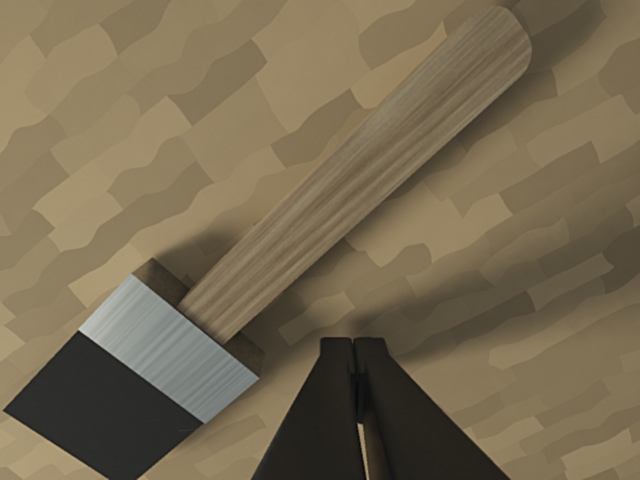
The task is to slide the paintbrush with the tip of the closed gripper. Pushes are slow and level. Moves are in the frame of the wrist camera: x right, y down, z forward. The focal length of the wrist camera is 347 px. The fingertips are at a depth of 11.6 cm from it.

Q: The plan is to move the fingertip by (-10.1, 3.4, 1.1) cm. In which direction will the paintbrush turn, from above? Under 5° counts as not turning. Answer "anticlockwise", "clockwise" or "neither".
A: clockwise
